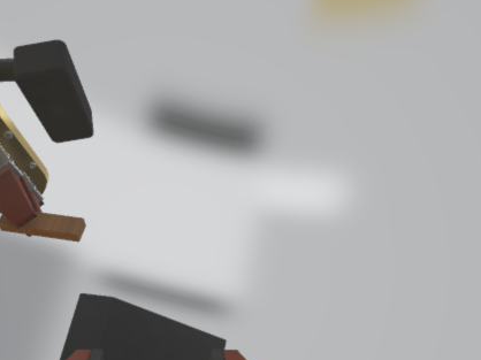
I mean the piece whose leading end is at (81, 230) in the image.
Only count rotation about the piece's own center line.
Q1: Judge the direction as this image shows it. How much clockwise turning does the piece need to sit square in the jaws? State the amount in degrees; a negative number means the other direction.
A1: -19
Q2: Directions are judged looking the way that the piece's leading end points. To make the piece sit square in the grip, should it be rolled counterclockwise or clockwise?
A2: clockwise
